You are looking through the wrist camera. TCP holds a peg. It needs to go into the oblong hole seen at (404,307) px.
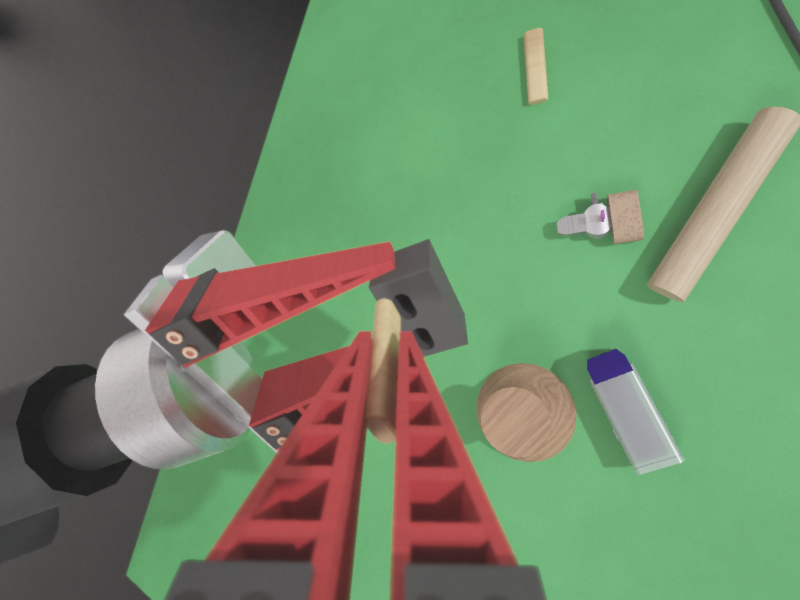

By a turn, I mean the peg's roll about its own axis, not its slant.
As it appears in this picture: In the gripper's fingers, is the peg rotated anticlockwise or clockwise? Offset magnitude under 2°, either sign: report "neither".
anticlockwise

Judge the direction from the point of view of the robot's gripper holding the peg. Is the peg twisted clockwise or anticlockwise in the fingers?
anticlockwise

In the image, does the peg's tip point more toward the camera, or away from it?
away

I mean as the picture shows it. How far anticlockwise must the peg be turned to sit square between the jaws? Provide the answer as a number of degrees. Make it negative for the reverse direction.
-23

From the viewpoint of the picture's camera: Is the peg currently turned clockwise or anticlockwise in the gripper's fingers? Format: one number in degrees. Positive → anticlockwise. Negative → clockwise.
+23
